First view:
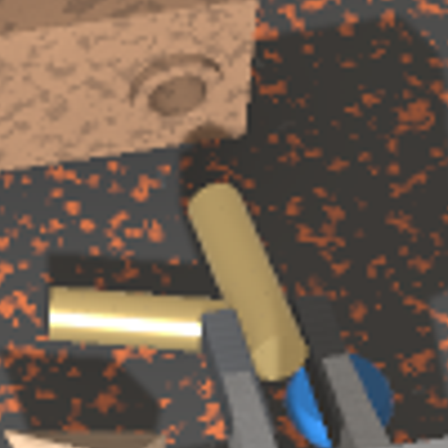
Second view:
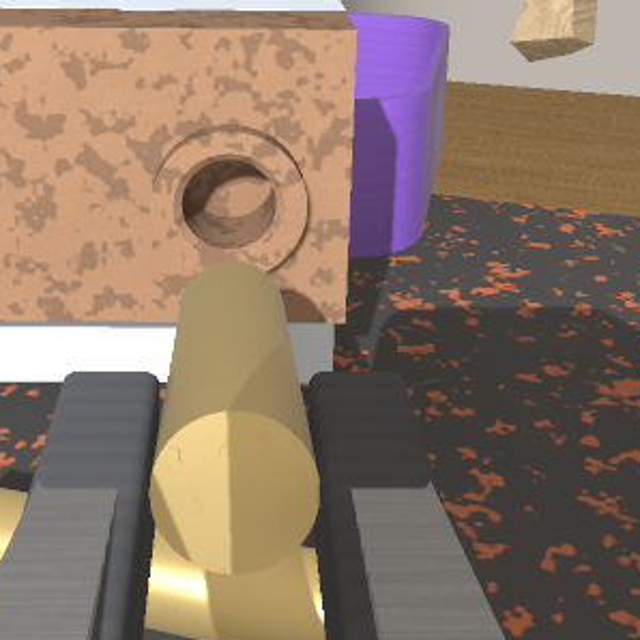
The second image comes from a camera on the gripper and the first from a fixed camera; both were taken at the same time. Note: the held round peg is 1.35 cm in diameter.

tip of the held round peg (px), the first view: (214, 205)
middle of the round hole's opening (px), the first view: (179, 99)
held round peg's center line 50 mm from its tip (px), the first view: (270, 337)
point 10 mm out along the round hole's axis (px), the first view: (189, 127)
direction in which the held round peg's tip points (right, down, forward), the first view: [-0.22, -0.60, 0.77]
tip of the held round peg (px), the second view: (231, 311)
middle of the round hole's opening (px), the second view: (229, 207)
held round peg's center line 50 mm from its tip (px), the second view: (234, 458)
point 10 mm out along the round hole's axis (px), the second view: (228, 229)
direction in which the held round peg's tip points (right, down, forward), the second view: [-0.01, -0.12, 0.99]
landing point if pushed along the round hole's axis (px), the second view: (232, 222)
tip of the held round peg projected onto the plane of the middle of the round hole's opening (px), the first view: (181, 106)

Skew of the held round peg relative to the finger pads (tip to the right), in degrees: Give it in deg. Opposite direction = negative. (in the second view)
0

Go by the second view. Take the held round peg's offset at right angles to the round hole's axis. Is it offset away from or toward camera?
Away

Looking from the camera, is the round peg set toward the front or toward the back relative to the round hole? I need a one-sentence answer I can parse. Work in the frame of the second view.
It is set toward the back.

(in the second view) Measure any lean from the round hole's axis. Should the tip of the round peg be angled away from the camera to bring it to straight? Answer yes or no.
no

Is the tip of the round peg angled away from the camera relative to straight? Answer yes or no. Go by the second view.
yes

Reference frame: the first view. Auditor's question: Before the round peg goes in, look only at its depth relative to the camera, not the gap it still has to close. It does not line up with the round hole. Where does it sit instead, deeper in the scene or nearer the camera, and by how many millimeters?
Deeper in the scene, 2.6 mm
